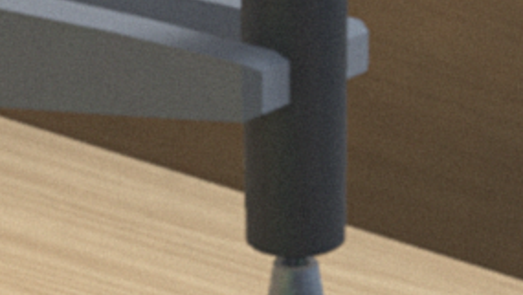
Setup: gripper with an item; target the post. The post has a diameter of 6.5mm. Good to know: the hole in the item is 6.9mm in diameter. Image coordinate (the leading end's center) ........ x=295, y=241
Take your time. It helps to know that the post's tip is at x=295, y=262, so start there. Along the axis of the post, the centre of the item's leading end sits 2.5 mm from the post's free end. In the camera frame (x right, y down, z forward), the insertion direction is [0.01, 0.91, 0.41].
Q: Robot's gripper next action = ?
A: It's lined up and straight, so guide it straight on.

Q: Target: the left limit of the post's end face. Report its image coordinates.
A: x=272, y=262

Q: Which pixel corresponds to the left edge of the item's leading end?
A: x=245, y=241

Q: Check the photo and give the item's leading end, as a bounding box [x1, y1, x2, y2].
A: [245, 223, 345, 259]

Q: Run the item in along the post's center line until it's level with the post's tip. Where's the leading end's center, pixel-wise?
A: x=295, y=262

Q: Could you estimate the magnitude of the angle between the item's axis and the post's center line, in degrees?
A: 0°
